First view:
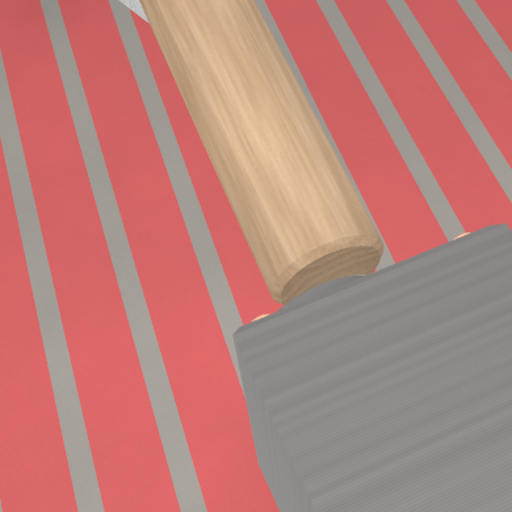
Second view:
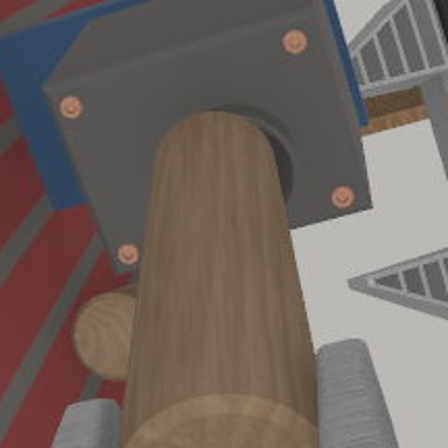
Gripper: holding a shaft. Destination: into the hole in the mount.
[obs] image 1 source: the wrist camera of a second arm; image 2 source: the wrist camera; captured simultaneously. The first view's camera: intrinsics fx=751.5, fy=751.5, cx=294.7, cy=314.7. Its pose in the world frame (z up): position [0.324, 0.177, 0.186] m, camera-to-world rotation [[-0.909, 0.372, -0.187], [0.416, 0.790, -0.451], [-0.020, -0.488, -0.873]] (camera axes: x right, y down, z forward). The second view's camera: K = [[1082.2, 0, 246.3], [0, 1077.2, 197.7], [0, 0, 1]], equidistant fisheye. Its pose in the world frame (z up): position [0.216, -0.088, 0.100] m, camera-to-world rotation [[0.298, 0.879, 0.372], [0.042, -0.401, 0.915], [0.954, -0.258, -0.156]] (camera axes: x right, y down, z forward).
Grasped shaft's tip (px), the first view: (330, 277)
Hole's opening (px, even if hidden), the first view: (321, 320)
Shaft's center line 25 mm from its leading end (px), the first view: (282, 177)
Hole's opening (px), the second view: (234, 176)
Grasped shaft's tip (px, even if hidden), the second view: (214, 167)
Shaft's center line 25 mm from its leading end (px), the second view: (216, 213)
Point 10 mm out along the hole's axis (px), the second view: (232, 196)
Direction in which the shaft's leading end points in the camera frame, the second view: [-0.04, -0.34, 0.94]
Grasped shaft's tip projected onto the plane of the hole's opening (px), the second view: (217, 152)
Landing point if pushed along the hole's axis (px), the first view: (350, 312)
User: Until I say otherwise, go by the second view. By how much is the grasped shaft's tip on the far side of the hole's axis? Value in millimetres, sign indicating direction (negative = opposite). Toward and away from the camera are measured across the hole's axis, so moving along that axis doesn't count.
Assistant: -4.8
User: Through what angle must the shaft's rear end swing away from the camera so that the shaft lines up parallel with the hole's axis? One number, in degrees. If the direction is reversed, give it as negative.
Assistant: 4
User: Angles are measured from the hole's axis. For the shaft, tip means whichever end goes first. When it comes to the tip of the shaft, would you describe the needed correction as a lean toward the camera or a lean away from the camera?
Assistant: Toward
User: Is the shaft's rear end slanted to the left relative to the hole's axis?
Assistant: No
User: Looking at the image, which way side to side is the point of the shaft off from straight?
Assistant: Left
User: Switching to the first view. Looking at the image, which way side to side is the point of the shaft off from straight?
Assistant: Left
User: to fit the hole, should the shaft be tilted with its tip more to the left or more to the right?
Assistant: right
